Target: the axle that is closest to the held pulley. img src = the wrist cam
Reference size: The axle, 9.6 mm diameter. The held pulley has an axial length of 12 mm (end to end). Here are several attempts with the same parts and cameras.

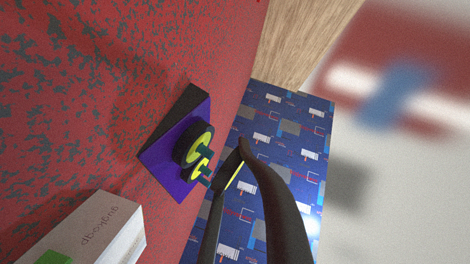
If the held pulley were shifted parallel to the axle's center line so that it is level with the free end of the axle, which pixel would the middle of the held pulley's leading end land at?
(211, 156)

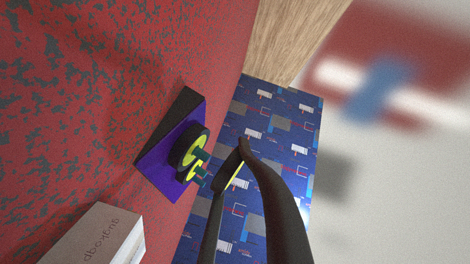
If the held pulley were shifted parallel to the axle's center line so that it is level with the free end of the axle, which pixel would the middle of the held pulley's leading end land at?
(209, 155)
